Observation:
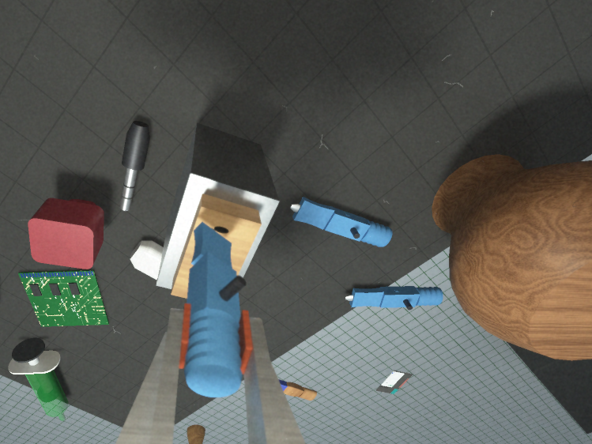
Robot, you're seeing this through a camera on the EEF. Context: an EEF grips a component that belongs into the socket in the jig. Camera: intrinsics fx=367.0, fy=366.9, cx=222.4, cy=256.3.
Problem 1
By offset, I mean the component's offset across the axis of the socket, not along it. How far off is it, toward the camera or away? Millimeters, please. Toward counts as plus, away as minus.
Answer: +1.6 mm
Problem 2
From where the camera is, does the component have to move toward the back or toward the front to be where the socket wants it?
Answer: back
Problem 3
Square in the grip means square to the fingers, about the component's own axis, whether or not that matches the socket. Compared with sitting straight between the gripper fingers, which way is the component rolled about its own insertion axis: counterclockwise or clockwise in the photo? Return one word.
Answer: clockwise
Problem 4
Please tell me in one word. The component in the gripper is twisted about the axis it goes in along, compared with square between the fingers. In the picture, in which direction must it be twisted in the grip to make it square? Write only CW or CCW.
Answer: CCW
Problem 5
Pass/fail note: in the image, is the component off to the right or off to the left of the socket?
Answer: Off to the left
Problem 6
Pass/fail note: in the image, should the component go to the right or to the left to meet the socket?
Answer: To the right
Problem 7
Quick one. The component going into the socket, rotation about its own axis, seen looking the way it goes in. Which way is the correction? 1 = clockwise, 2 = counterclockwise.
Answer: 2
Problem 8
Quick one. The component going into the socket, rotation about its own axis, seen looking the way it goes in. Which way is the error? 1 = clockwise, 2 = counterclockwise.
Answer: 1
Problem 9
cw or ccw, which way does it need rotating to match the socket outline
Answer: ccw
